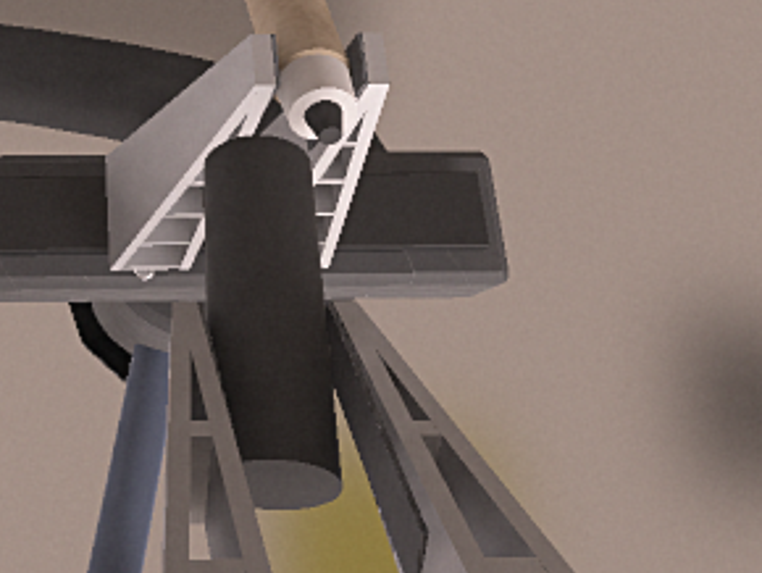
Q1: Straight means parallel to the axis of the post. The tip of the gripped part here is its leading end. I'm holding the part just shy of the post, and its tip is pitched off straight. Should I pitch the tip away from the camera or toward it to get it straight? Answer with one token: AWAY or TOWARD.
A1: AWAY

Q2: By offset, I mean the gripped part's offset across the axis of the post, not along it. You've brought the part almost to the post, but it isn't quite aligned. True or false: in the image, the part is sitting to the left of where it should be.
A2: True

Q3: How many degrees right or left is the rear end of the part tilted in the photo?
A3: 9° left.

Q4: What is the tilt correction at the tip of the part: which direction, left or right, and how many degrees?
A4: Left, 9°
